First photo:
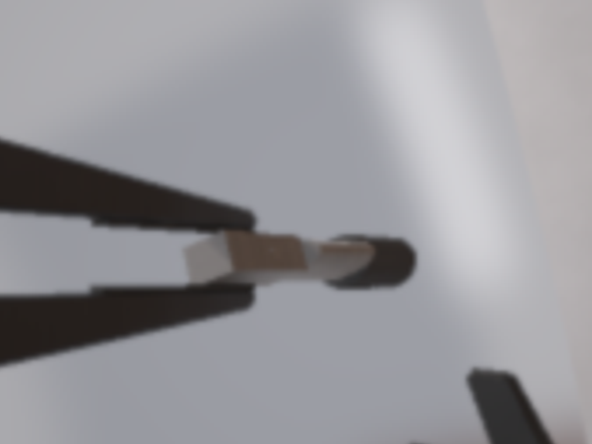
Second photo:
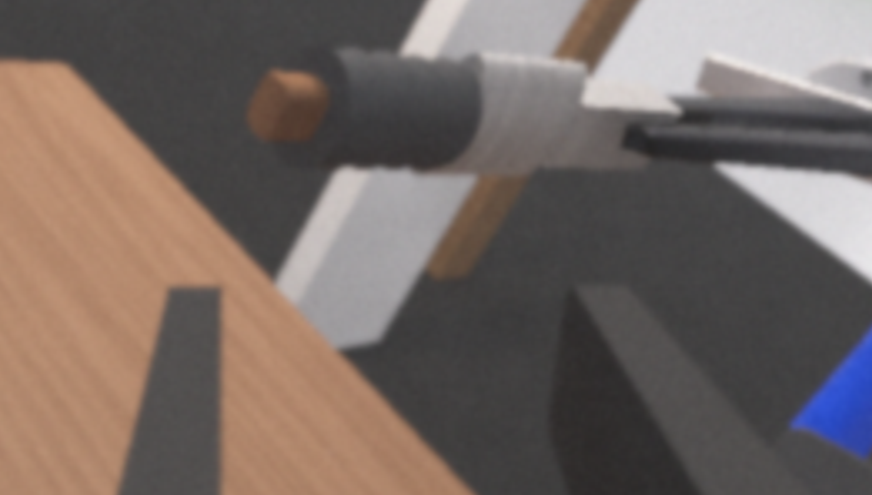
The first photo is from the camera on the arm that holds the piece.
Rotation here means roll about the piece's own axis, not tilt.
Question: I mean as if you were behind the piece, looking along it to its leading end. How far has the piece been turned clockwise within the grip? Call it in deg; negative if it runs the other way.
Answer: -18

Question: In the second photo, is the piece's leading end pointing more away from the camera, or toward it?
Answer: Toward

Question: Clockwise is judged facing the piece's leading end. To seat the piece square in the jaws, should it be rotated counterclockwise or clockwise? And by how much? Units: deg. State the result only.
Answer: Counterclockwise, 18 deg

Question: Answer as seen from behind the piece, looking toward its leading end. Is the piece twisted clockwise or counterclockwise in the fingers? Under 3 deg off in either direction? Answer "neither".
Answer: Counterclockwise
